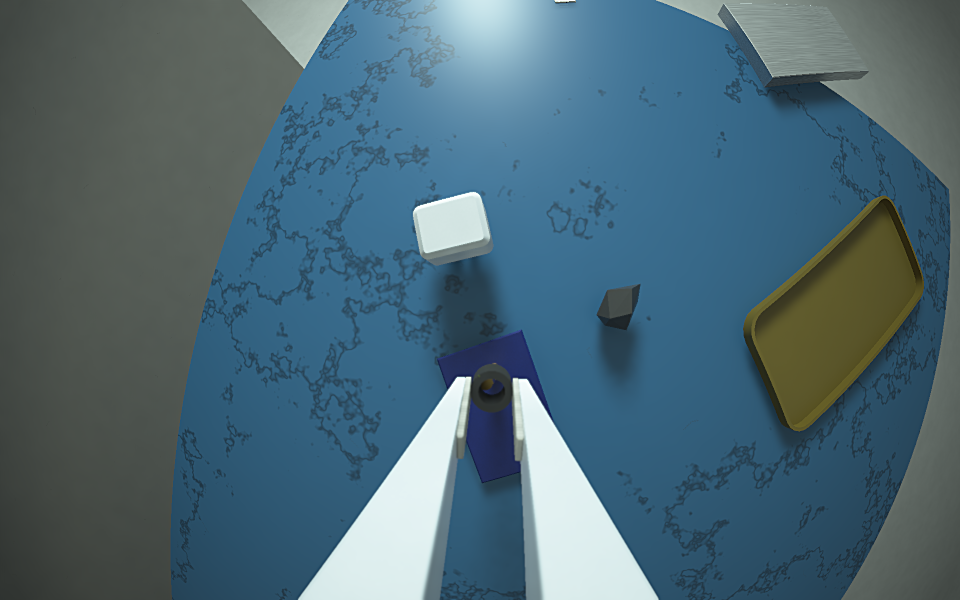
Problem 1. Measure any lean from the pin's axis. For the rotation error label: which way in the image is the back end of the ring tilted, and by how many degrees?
Right, 5°
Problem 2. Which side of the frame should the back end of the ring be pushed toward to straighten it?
Left
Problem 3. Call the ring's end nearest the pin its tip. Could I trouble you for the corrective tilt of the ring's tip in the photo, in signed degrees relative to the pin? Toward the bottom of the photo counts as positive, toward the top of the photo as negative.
+3°
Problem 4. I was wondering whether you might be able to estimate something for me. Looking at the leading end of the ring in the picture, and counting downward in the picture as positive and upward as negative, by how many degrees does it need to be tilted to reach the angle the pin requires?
+3°
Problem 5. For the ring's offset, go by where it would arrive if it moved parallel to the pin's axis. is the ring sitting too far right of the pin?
yes
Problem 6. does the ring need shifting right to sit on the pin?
no
